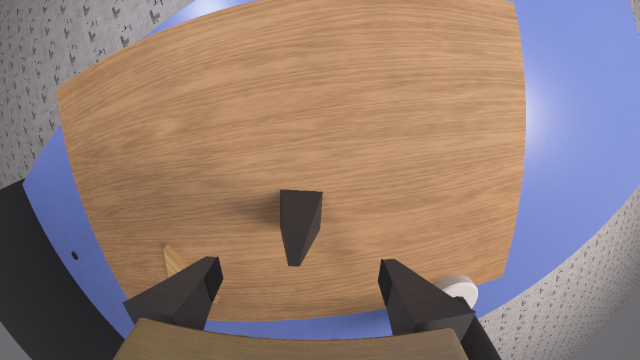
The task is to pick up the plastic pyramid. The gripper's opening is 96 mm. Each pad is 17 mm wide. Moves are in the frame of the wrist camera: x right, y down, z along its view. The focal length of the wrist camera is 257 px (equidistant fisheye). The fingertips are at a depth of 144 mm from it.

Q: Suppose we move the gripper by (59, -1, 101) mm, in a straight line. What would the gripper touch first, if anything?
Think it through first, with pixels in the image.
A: Path of the gripper's tip: (298, 271) to (367, 234)
Height above the table: 127 mm to 32 mm
After 65 mm, a finger hits the plastic pyramid at (286, 255).
Answer: The plastic pyramid

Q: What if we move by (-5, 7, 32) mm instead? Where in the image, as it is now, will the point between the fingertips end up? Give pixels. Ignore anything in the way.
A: (295, 266)

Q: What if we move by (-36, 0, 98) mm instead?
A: (269, 235)

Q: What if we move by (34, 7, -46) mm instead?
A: (368, 321)

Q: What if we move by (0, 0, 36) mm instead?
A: (302, 254)

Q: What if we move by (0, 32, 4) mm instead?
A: (300, 315)

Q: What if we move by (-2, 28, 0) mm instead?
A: (296, 312)

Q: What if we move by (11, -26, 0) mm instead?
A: (317, 229)
